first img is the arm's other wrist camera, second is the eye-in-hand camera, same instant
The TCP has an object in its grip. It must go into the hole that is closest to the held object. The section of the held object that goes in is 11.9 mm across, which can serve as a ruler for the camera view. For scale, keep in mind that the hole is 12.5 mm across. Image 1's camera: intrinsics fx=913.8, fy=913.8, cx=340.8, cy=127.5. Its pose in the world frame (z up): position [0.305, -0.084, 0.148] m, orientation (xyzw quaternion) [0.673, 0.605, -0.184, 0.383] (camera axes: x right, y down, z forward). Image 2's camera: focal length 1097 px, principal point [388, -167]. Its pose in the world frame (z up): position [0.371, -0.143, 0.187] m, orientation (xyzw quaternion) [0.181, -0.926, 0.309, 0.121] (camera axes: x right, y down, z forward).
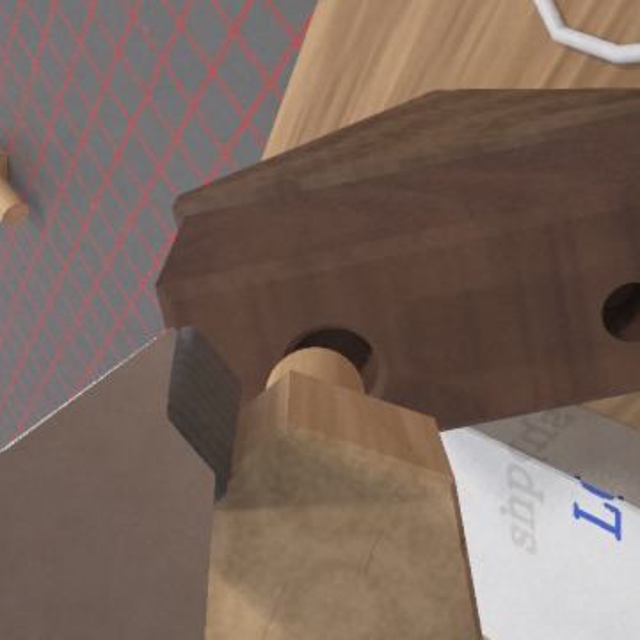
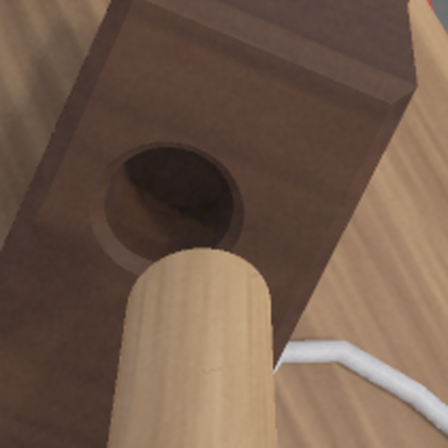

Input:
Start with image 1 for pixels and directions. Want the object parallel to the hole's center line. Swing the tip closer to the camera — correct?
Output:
yes
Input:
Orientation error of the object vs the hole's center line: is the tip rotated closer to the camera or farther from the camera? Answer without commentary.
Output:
farther
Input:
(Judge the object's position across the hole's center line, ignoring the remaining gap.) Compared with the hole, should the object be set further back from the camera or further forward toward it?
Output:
Further back
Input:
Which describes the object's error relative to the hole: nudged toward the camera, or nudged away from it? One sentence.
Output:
It's nudged toward the camera.
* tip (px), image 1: [314, 395]
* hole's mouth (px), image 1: [333, 373]
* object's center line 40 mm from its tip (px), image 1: [319, 591]
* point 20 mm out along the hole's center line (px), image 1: [337, 456]
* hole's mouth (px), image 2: [167, 212]
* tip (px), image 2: [199, 308]
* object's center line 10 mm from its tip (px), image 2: [194, 401]
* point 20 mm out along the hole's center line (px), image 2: [123, 352]
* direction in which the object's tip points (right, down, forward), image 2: [-0.13, -0.29, 0.95]
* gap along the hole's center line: 14 mm
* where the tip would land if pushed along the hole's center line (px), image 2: [219, 217]
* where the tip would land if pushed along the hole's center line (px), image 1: [314, 344]
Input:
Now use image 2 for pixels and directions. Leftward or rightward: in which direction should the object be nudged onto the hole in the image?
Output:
Leftward
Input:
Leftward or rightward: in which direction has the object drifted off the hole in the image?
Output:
Rightward
